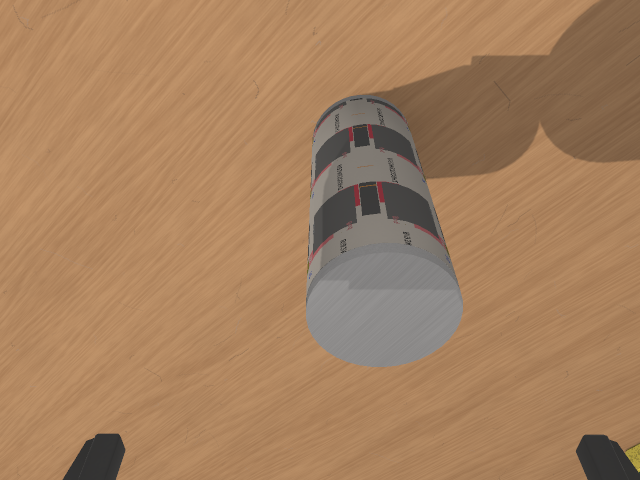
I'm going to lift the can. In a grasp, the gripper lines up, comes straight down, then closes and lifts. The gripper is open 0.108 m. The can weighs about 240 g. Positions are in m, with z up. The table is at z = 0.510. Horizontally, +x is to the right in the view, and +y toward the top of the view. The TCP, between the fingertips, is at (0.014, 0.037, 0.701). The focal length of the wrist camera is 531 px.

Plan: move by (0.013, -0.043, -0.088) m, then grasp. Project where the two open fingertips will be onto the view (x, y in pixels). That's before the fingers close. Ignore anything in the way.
(241, 313) and (499, 314)

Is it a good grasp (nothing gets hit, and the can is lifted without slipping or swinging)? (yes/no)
no

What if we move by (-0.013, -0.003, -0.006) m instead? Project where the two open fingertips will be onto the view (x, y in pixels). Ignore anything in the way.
(79, 427) and (511, 428)

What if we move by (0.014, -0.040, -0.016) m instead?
(213, 471) and (565, 472)

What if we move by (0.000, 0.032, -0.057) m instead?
(159, 202) and (533, 202)

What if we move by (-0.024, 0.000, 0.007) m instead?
(9, 466) and (482, 467)

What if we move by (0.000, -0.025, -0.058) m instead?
(188, 338) and (494, 338)
